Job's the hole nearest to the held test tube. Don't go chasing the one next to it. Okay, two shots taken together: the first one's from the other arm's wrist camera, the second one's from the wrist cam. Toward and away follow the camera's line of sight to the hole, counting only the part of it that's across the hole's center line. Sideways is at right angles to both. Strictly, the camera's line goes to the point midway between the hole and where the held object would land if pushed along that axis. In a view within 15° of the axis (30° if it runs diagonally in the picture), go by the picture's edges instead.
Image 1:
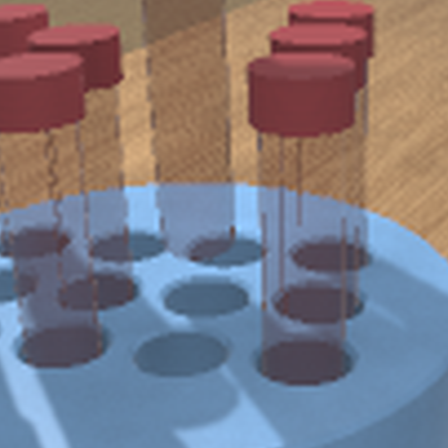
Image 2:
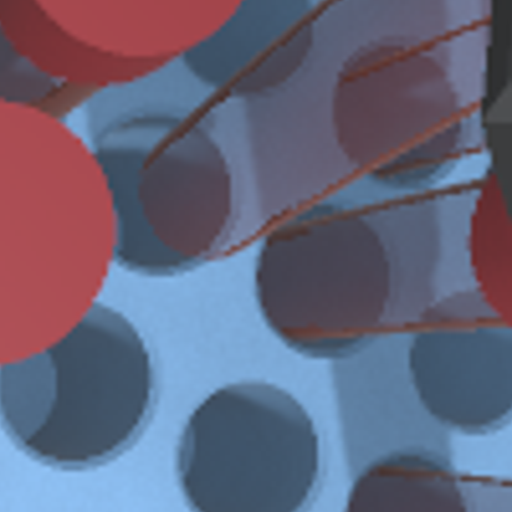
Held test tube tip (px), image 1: (198, 242)
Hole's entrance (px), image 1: (206, 294)
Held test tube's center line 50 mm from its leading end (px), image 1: (186, 59)
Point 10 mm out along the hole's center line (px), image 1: (204, 259)
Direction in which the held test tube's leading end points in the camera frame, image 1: [0.04, 0.77, 0.64]
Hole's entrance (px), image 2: (162, 189)
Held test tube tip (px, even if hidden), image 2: (201, 195)
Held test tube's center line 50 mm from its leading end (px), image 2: (405, 48)
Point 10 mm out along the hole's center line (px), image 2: (186, 179)
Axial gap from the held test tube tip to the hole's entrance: 14 mm
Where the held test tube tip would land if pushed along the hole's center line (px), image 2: (167, 208)
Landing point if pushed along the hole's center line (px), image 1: (200, 290)
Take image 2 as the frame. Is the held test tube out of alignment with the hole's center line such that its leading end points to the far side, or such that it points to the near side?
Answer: Near side
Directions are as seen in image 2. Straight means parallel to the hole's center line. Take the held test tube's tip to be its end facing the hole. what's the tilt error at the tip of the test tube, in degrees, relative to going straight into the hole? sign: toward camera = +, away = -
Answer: +6°
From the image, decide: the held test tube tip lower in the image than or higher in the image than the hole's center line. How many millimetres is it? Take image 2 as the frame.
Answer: Lower, 3 mm
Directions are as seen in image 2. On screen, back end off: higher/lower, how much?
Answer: Higher, 8°
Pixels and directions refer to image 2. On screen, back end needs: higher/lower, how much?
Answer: Lower, 8°
